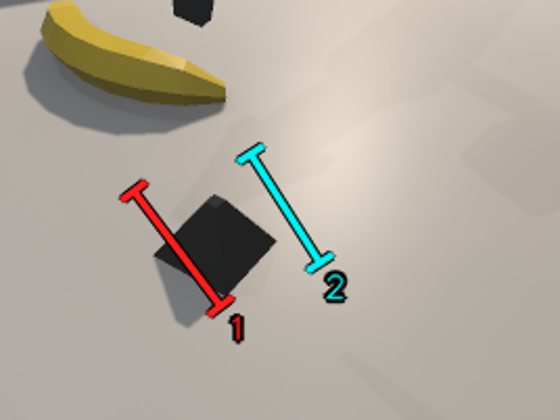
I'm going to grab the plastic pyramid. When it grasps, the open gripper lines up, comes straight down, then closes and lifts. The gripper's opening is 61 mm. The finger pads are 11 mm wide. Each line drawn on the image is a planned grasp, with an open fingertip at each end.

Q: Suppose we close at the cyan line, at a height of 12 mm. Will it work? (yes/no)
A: no
